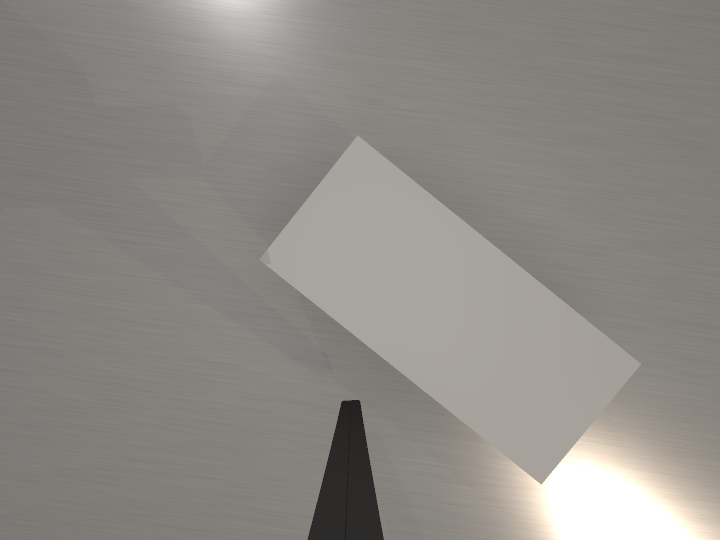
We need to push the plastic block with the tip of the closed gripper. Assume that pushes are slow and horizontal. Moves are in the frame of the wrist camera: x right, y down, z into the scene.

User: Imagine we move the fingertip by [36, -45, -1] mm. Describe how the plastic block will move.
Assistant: It slides along with almost no turn.
